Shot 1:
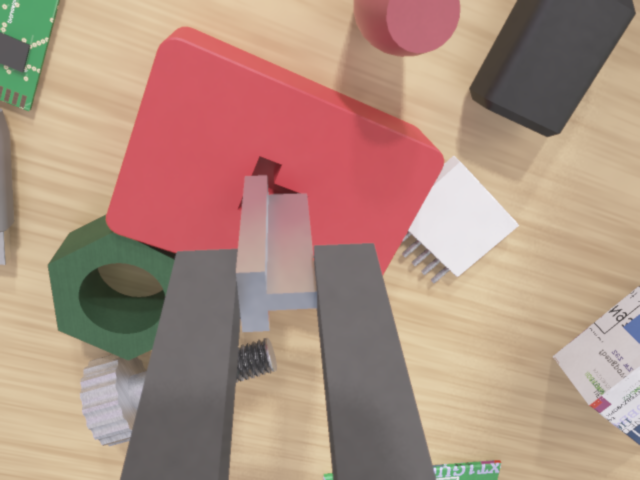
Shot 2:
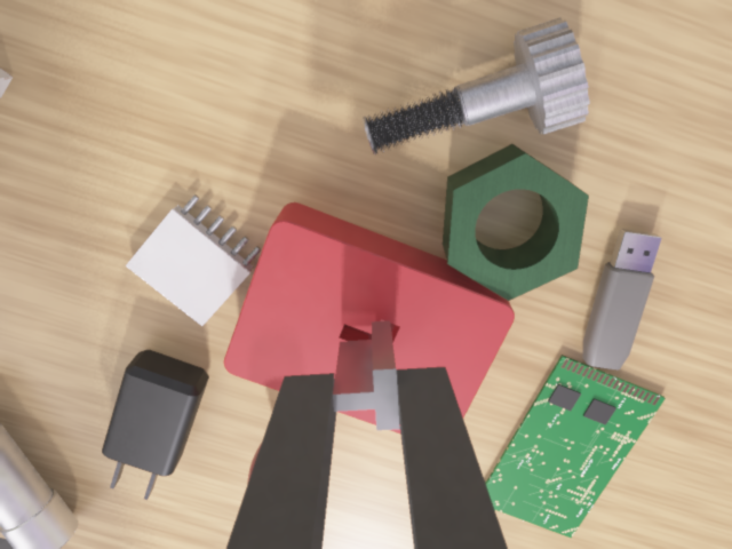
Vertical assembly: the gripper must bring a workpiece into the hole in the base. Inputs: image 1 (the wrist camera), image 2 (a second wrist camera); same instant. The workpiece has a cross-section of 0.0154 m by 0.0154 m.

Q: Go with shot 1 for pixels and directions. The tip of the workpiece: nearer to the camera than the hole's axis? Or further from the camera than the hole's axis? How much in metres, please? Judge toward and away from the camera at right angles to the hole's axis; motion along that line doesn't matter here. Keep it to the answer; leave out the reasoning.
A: 0.0001 m further
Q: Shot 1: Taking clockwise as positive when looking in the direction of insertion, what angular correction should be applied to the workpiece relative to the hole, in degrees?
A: 25°
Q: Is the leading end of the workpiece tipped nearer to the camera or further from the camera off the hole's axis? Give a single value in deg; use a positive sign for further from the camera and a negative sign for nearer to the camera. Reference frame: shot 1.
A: -7
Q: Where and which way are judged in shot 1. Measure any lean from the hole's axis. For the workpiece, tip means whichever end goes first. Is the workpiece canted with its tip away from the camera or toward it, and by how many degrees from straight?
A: Tip toward the camera, 7°
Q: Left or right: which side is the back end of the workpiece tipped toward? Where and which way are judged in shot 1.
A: Left
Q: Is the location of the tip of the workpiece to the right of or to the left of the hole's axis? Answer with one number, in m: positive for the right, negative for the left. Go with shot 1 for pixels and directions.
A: -0.0001
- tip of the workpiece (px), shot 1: [277, 201]
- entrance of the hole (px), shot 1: [276, 193]
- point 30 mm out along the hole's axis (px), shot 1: [281, 246]
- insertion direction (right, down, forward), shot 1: [-0.10, -0.45, 0.89]
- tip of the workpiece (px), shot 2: [365, 346]
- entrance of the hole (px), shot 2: [366, 339]
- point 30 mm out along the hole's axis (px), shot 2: [362, 389]
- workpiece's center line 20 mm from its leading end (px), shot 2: [365, 371]
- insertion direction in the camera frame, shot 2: [0.03, -0.34, 0.94]
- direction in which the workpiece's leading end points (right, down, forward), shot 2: [0.00, -0.22, 0.98]
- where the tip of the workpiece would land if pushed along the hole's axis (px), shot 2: [366, 339]
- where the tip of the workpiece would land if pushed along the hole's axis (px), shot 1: [276, 194]
